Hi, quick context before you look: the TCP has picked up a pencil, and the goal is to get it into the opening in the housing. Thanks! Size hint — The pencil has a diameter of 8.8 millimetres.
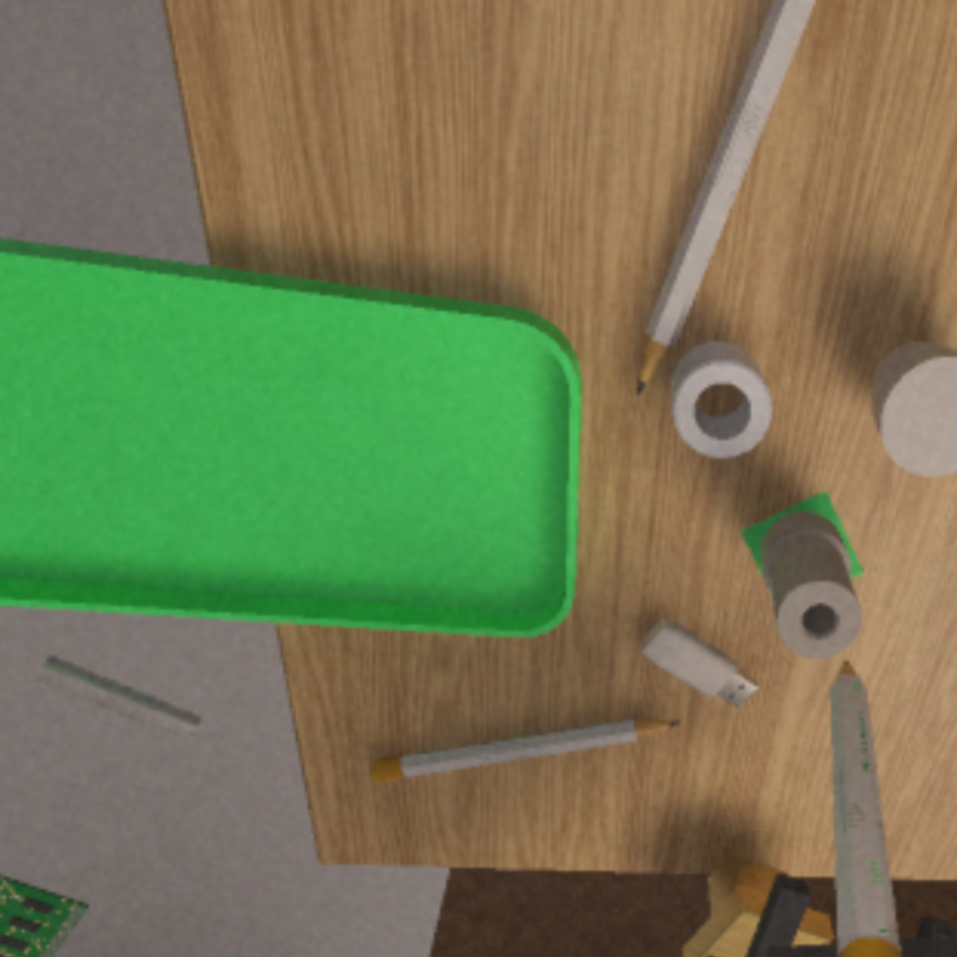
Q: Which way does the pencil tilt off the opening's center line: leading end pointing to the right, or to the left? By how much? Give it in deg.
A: right, 5°

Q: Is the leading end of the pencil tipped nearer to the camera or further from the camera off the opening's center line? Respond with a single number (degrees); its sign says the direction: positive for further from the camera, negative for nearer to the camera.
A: 4
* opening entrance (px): (819, 620)
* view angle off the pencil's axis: 24°
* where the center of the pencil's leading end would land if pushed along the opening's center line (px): (834, 619)
